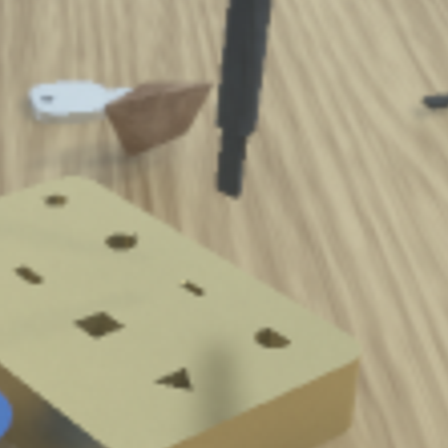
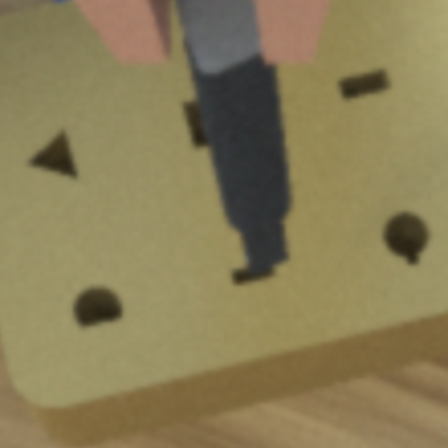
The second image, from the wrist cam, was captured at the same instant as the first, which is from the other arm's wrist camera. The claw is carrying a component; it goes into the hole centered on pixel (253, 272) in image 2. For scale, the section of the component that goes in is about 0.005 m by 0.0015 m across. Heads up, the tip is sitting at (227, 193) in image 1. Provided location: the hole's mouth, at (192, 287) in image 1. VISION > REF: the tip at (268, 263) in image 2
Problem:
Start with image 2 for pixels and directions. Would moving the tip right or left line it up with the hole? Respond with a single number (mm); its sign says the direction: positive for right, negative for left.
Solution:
-2.0
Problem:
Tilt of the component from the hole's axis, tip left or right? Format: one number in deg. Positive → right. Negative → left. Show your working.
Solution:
Tip at (268, 263)
30 mm back along its center line: (241, 113)
If it were straight, that would be at (256, 104)
The difference has a component of 15.7 px left
At about 10.44 px/mm, that's 15.7 / 10.44 = 1.5 mm
Its top leans asin(1.5 / 30) = 3° that way, so its tip points right
Answer: 3
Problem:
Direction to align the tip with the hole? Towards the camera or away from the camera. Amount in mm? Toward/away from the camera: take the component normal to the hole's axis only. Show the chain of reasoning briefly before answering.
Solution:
Image 2: tip at (268, 263), hole at (253, 272)
Image 1: tip at (227, 193), hole at (192, 287)
Let g be the gap along the axis, d the offset away from image 2's camera, and s the offset to the right in image 2
s ≈ 2.0 mm
In image 2 it looks 0.9 mm out along the axis: 0.46 g + 0.89 d - 0.01 s = 0.9
In image 1 it looks 17.7 mm out along the axis: 0.86 g - 0.27 d + 0.44 s = 17.7
Solving: g = 17.1 mm, d = -7.8 mm
Answer: away, 7.8 mm
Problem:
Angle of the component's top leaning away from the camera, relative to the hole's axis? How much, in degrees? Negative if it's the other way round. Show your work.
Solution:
If it were straight, the component would be seen about 27° from end-on
It's seen about 26° from end-on
Its top leans 27 - 26 = 1° towards the camera, so its tip points away from the camera
Answer: -1
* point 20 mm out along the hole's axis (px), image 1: (197, 192)
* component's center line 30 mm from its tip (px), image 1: (245, 41)
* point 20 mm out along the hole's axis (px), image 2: (245, 189)
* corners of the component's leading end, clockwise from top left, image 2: (246, 266), (284, 249), (289, 260), (251, 277)
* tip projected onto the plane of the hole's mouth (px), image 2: (272, 327)
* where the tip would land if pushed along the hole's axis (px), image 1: (223, 273)
